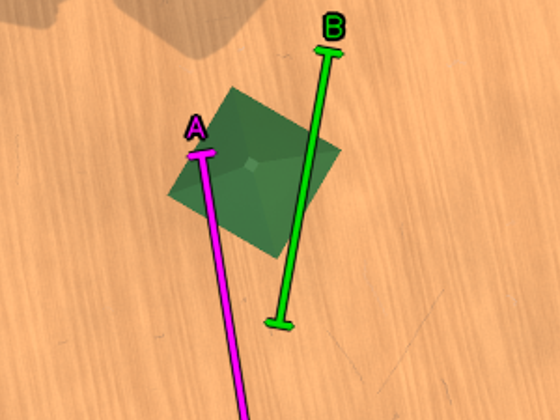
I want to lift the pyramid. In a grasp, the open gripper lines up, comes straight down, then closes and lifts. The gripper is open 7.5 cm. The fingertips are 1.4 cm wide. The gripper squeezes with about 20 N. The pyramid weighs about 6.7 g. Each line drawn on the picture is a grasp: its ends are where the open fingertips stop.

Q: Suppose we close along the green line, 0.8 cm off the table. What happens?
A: It slips out of the fingers as they lift.
